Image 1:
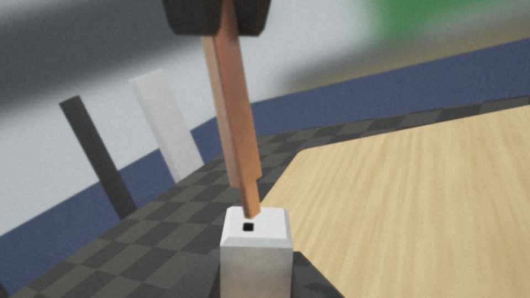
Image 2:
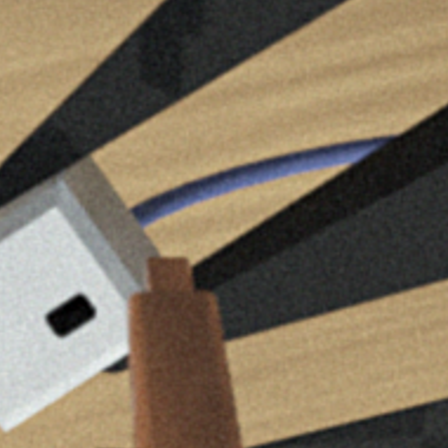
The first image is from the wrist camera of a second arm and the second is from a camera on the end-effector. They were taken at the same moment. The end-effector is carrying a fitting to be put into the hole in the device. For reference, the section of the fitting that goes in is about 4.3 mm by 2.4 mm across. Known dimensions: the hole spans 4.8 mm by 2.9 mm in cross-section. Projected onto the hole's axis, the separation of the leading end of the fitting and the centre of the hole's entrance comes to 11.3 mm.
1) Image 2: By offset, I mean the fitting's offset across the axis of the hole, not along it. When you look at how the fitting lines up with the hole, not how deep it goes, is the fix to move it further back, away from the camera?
Yes
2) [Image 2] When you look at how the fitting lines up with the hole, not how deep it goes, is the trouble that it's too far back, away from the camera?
No
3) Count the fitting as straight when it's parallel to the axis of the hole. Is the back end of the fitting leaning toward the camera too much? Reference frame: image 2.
No
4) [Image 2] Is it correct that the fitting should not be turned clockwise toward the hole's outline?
Yes
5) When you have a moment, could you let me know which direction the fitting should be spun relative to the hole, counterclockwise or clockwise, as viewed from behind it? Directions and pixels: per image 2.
Counterclockwise
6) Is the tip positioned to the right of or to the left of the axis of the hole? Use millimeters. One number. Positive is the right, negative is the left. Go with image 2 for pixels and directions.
8.1
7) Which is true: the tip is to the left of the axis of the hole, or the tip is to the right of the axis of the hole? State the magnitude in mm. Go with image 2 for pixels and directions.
8.1 mm right
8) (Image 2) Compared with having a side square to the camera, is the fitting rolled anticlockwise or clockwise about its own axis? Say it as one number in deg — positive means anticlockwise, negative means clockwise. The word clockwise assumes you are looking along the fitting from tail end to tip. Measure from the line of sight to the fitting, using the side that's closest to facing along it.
-9
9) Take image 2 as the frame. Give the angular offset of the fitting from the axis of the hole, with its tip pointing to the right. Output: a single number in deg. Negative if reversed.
-8
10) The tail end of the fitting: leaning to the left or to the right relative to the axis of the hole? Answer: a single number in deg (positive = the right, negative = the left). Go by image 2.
8
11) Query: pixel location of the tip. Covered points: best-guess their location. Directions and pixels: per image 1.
[252, 215]
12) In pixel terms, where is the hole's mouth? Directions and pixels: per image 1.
[248, 226]
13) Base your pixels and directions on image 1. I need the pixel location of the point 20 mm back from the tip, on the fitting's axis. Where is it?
[238, 135]
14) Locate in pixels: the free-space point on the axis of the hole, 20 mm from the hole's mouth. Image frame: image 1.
[249, 160]
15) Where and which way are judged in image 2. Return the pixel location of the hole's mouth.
[70, 315]
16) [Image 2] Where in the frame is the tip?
[166, 267]
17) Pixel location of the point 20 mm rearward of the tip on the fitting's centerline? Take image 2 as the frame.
[179, 371]
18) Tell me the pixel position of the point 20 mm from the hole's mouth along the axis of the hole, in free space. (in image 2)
[46, 388]
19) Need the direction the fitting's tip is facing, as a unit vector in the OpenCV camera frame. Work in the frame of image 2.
[-0.12, -0.33, 0.94]
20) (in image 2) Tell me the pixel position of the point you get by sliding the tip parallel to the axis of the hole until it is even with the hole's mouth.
[172, 234]
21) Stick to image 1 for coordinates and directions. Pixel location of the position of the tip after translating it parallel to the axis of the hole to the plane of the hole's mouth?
[251, 255]
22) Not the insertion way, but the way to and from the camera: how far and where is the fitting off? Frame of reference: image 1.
13.9 mm too close to the camera
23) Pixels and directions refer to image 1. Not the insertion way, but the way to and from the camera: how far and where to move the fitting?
13.9 mm farther from the camera
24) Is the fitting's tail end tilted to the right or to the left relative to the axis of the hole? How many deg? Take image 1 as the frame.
11° left
